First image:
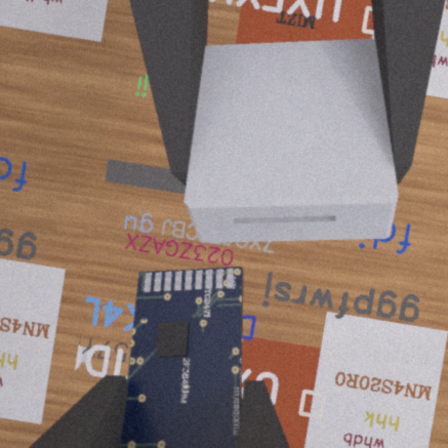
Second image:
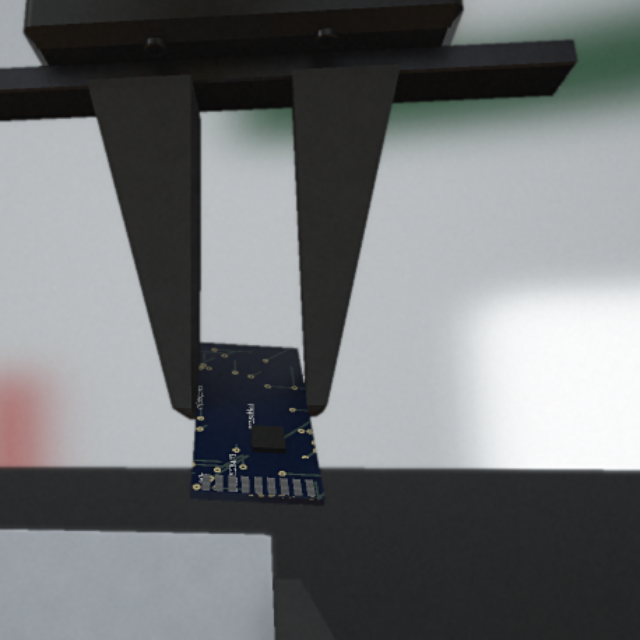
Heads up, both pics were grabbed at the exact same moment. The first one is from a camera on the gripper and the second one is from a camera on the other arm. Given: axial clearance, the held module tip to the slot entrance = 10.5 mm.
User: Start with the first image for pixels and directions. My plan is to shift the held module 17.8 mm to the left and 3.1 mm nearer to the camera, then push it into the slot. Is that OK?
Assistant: Not yet. That move goes the wrong way. Tilt the held module's back end 2 degrees to the left and 9 degrees nearer to the camera, pivoting on its tip. Turn it 3 degrees clockwise, as seen from its back end. Move the held module 17.8 mm to the right and 3.1 mm nearer to the camera. Then slide it straight in.
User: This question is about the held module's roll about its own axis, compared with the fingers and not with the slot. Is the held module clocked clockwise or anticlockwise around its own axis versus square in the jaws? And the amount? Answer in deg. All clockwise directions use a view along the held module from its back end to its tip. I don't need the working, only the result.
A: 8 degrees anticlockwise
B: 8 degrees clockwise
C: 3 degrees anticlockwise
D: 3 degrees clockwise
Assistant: A
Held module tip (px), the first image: [191, 270]
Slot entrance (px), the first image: [284, 219]
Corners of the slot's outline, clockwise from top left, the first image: [232, 218], [336, 215], [335, 221], [233, 223]
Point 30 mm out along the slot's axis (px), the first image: [283, 374]
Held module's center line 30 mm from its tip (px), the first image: [180, 446]
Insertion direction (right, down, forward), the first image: [0.01, -0.80, 0.60]
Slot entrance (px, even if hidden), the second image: [127, 557]
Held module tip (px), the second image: [257, 499]
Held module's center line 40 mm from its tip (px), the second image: [249, 360]
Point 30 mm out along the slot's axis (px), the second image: [151, 403]
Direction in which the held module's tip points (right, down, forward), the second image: [0.01, 0.38, -0.93]
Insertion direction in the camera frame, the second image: [-0.01, 0.52, -0.86]
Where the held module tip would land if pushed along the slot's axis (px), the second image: [258, 561]
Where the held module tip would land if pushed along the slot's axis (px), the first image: [196, 222]
